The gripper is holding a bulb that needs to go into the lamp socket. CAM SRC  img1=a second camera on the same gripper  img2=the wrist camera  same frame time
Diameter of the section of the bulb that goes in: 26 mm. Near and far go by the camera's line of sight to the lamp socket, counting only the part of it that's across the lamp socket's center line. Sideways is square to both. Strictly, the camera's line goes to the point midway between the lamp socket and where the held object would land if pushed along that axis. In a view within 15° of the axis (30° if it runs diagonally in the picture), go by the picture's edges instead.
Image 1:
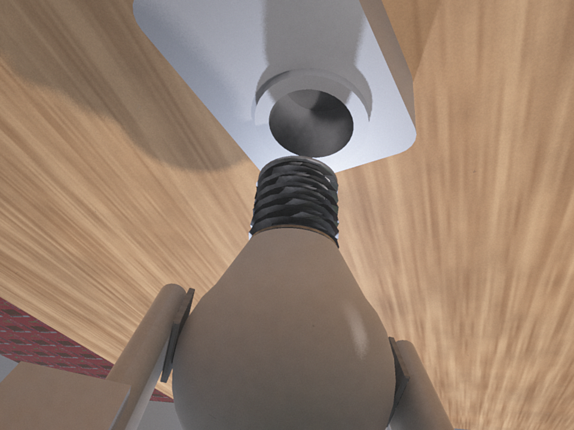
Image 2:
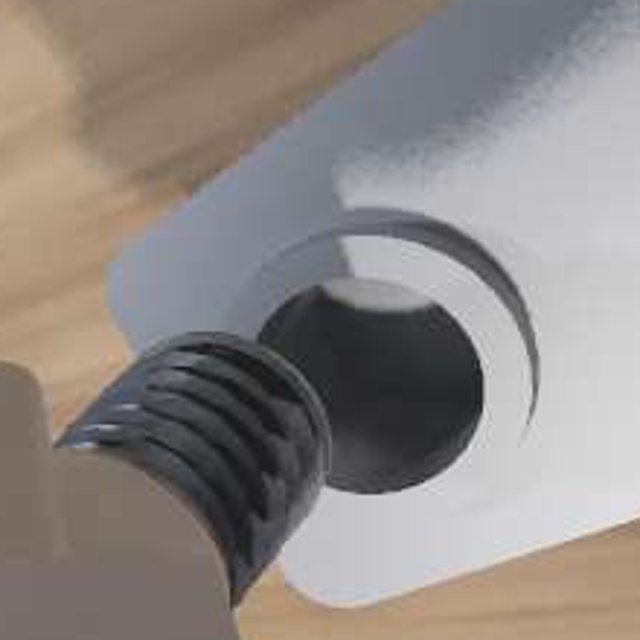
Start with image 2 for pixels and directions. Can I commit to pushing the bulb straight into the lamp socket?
Not yet. Tilt the bulb's tail end 6° towards the camera, pivoting on its leading end. Shift the bulb 8.9 mm right and 4.3 mm towards the camera. Then slide it straight in.
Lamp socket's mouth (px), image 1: (310,126)
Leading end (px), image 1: (297,181)
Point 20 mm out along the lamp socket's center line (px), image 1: (302,170)
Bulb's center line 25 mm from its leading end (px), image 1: (292,250)
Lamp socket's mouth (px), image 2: (357,392)
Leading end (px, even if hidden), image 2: (226,430)
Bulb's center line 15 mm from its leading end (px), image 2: (162,503)
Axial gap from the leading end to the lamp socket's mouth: 15.3 mm
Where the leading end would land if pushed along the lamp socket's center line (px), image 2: (275,373)
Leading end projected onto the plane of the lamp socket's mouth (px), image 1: (304,148)

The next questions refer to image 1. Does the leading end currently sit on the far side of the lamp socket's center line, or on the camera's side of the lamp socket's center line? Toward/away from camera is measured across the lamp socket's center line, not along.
Far side

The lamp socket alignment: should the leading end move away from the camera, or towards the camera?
Towards
